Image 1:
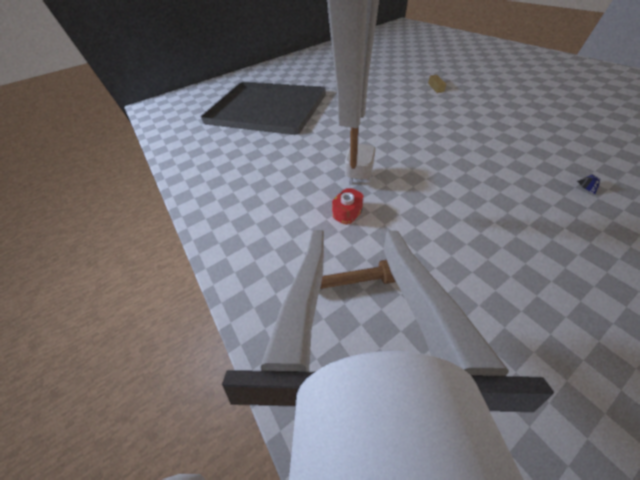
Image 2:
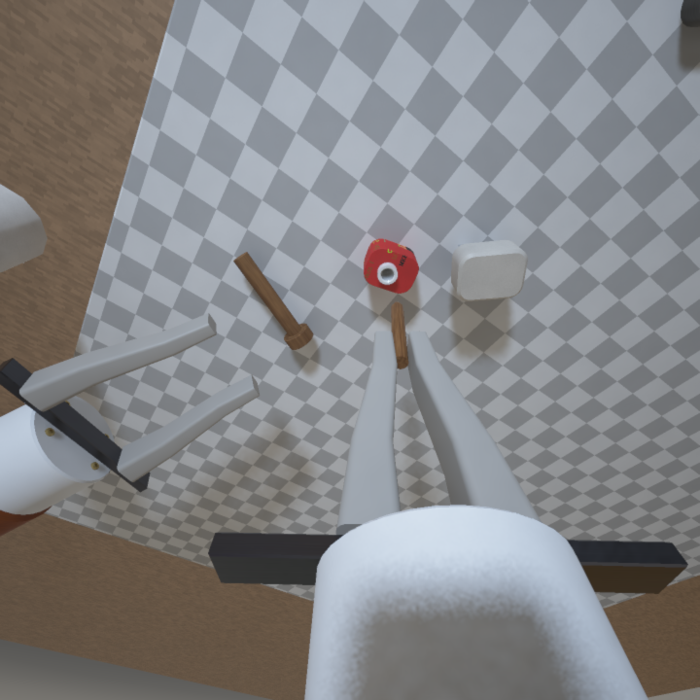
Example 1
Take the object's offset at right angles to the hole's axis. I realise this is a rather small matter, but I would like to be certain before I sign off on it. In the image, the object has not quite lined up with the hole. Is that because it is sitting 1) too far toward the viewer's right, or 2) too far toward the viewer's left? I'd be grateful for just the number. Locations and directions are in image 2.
1

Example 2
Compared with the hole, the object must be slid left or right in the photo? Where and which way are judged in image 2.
Left

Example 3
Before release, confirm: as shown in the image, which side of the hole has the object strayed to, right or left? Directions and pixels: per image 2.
Right

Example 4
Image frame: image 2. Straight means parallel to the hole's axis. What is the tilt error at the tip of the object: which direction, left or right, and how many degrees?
Right, 3°

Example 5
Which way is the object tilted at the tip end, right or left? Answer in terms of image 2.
Right

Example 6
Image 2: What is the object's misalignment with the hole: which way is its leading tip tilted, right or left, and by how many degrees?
Right, 3 degrees

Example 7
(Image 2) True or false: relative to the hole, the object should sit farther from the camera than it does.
False
